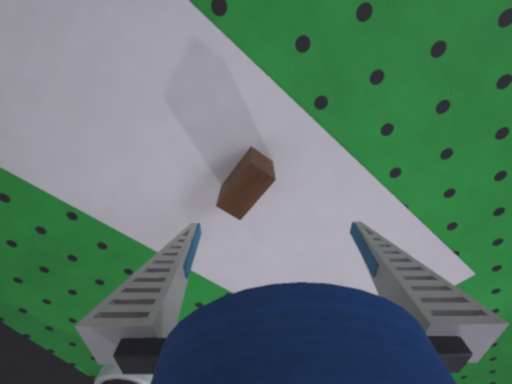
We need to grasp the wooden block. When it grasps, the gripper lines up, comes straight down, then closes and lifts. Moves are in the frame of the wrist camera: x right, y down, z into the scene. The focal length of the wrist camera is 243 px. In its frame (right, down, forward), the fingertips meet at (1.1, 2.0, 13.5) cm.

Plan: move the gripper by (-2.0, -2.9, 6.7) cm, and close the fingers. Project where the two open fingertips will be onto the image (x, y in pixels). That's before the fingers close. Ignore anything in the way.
(195, 180) and (294, 180)

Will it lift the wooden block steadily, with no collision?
Yes

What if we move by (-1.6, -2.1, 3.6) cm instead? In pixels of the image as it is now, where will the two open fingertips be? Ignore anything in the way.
(189, 190) and (307, 189)

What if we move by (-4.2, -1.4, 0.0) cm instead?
(125, 202) and (274, 201)

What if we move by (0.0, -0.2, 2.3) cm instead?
(209, 220) and (336, 219)

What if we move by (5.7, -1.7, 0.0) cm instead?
(304, 198) and (454, 196)

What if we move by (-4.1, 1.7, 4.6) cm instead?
(160, 241) and (271, 240)

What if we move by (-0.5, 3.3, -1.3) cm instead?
(185, 296) and (350, 295)

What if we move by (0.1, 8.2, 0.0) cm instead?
(202, 376) and (352, 375)

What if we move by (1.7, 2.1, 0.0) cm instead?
(232, 265) and (382, 264)
